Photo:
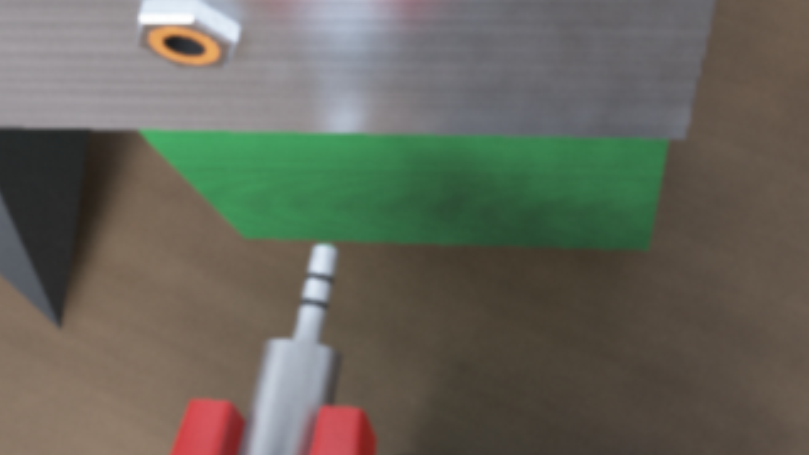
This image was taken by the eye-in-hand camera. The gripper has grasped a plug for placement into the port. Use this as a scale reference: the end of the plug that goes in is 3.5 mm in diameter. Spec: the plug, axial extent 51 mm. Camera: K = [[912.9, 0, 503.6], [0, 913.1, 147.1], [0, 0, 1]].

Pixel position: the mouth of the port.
[184, 45]
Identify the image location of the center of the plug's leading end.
[327, 246]
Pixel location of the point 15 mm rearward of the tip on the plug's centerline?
[302, 357]
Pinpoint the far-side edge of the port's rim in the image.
[184, 56]
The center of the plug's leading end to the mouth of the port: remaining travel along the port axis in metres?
0.0054 m
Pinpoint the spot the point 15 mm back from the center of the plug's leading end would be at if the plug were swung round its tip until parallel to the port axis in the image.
[310, 358]
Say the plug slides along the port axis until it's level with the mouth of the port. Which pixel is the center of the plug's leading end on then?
[332, 209]
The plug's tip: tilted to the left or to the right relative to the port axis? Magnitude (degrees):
4° right
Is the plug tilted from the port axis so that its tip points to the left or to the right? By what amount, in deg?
4° right
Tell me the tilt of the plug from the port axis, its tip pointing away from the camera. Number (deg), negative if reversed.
-1
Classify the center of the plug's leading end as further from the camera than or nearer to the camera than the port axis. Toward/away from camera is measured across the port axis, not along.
Further
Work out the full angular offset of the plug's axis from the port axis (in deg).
4
